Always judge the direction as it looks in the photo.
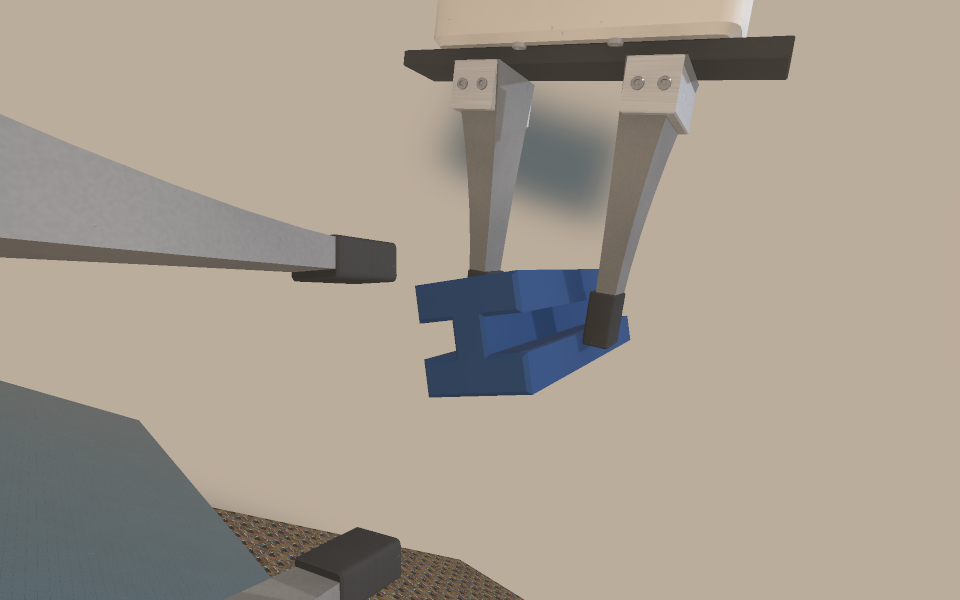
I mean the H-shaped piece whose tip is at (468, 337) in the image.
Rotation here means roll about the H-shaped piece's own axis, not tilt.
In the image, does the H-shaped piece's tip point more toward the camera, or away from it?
toward

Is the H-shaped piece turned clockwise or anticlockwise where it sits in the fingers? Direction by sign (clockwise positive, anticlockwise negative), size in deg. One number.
-17
